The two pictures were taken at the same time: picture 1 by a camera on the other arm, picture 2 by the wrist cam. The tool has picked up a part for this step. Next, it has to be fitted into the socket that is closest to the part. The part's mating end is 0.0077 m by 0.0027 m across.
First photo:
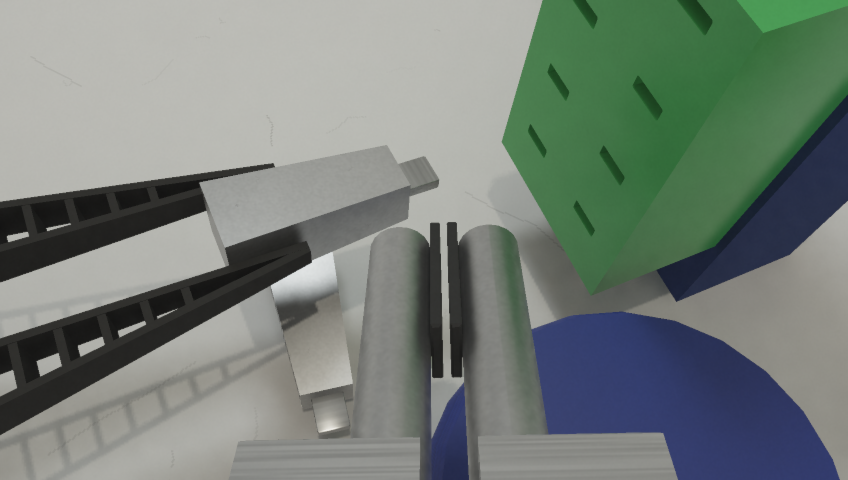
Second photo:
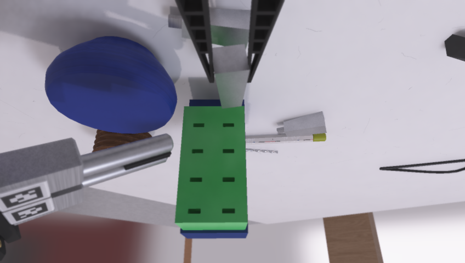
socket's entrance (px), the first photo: (537, 141)
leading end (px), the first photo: (431, 171)
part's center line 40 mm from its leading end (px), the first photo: (258, 226)
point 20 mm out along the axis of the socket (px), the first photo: (458, 167)
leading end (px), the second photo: (230, 105)
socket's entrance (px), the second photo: (228, 125)
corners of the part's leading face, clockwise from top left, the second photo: (224, 104), (236, 103), (236, 106), (225, 108)
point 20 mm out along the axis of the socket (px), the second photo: (228, 111)
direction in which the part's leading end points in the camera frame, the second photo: [0.00, 0.41, 0.91]
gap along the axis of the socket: 25.8 mm
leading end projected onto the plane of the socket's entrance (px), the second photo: (230, 124)
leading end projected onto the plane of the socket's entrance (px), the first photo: (533, 137)
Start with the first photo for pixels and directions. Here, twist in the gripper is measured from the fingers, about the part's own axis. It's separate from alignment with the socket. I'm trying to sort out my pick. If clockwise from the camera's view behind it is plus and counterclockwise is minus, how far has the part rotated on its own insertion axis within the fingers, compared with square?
-8°
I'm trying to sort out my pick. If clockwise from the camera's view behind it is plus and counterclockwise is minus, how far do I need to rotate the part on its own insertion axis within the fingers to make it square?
8°
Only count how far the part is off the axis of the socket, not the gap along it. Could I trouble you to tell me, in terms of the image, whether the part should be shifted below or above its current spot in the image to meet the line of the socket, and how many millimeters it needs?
Below, 1.0 mm
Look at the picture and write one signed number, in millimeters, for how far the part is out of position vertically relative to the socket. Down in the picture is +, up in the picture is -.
-1.0 mm
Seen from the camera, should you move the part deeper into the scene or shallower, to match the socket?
Shallower
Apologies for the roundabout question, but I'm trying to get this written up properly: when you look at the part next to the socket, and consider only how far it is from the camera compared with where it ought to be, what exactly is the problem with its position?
It's too far from the camera
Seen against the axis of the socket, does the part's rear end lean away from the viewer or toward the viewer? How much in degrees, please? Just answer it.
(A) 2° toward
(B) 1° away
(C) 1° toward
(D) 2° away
A
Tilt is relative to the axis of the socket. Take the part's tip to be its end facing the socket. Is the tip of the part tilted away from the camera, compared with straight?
Yes
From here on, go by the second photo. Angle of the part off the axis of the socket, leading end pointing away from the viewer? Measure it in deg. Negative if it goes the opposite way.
2
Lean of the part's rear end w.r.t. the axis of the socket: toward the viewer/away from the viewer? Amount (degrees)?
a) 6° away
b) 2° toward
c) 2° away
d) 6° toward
b
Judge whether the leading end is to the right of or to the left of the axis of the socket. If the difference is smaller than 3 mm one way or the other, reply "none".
none
